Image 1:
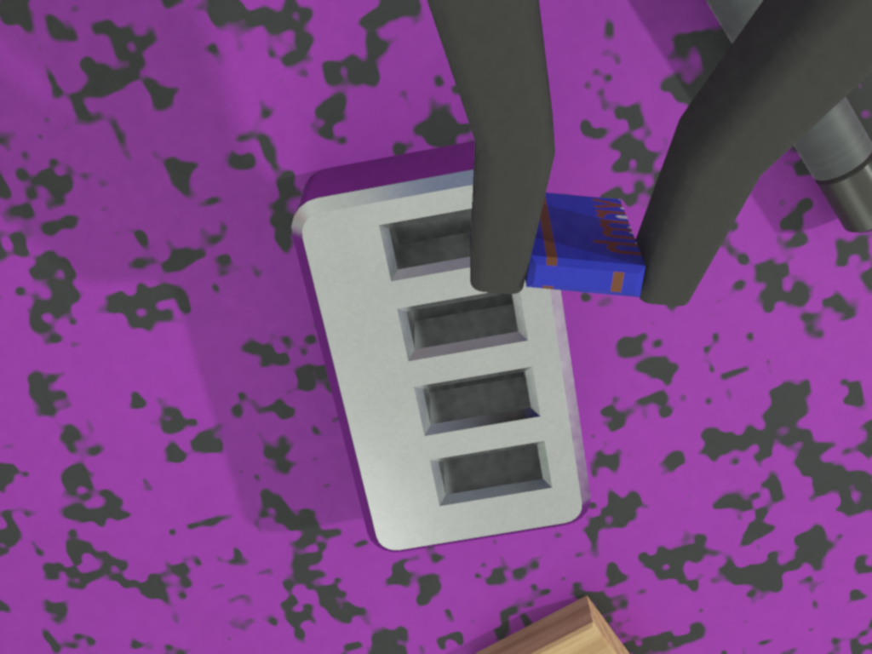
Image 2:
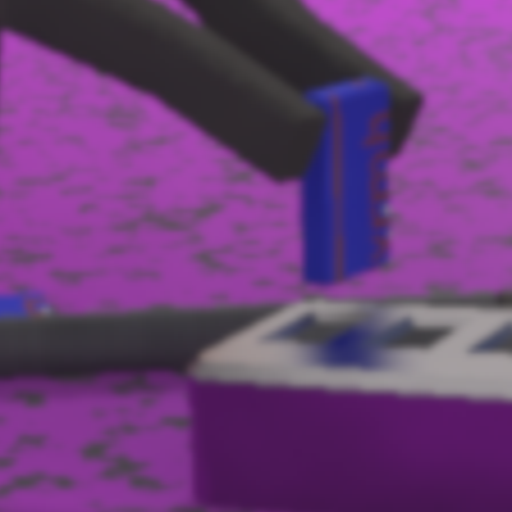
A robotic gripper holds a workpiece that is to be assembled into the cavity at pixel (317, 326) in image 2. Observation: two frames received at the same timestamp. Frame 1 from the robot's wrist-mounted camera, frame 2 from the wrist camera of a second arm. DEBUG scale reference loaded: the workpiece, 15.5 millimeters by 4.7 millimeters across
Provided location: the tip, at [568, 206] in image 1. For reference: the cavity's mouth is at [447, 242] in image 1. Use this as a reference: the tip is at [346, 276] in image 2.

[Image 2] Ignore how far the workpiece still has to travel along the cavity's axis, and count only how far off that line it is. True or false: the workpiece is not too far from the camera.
False
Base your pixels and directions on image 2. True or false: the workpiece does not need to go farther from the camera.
True
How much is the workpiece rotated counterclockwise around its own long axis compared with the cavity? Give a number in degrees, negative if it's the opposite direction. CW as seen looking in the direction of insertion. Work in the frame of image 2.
-15
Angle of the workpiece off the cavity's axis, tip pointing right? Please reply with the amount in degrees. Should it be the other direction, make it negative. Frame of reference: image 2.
-1
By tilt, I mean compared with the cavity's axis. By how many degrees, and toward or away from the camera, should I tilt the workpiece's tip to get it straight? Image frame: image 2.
3 degrees, toward the camera.
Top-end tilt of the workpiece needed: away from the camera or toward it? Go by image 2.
The top end needs tilting 3° away from the camera.
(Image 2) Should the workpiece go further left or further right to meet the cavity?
left
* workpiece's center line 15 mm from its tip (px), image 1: [576, 242]
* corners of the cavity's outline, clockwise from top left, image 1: [388, 231], [498, 211], [505, 253], [397, 272]
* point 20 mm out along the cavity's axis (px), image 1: [451, 287]
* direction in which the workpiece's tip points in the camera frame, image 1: [0.03, -0.44, 0.90]
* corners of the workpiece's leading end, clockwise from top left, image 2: [310, 285], [366, 265], [382, 267], [326, 288]
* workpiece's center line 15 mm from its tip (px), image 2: [344, 177]
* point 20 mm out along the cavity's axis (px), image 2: [312, 186]
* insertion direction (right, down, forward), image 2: [0.06, 0.96, 0.26]
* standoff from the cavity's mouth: 3.1 mm
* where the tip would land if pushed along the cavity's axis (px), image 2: [347, 296]
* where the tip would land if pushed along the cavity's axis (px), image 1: [565, 201]
